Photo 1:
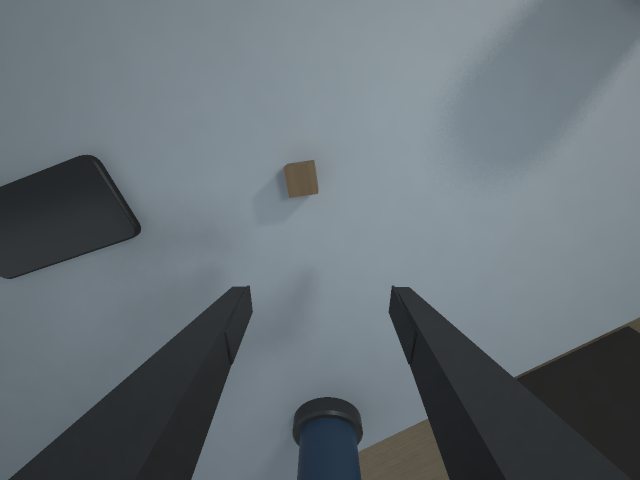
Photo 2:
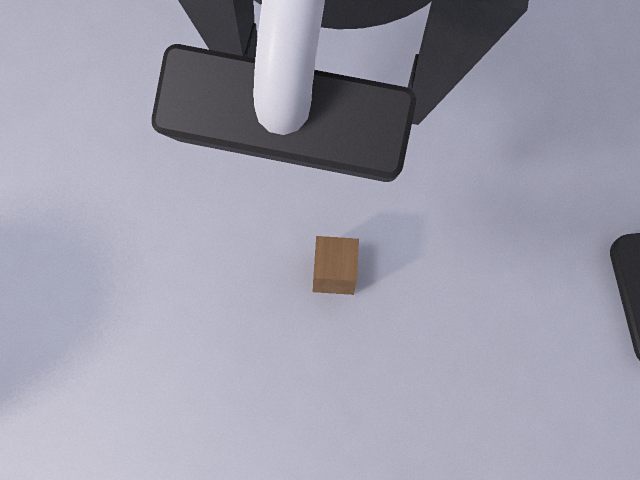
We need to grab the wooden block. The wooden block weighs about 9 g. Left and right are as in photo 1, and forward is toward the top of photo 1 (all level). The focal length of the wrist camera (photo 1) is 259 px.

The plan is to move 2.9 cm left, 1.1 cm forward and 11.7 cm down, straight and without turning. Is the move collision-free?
Yes.

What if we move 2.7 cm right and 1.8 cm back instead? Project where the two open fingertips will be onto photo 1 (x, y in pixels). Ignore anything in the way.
(309, 329) and (440, 329)

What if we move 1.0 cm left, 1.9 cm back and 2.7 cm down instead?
(248, 298) and (357, 299)

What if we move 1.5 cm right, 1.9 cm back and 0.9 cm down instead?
(287, 319) and (410, 319)

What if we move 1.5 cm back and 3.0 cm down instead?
(266, 290) and (375, 290)

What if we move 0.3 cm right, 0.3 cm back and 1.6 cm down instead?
(264, 286) and (386, 286)

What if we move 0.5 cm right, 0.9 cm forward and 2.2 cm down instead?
(268, 260) and (390, 260)

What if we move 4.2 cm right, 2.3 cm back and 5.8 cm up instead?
(350, 478) and (570, 479)

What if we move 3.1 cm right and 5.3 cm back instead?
(318, 380) and (437, 380)
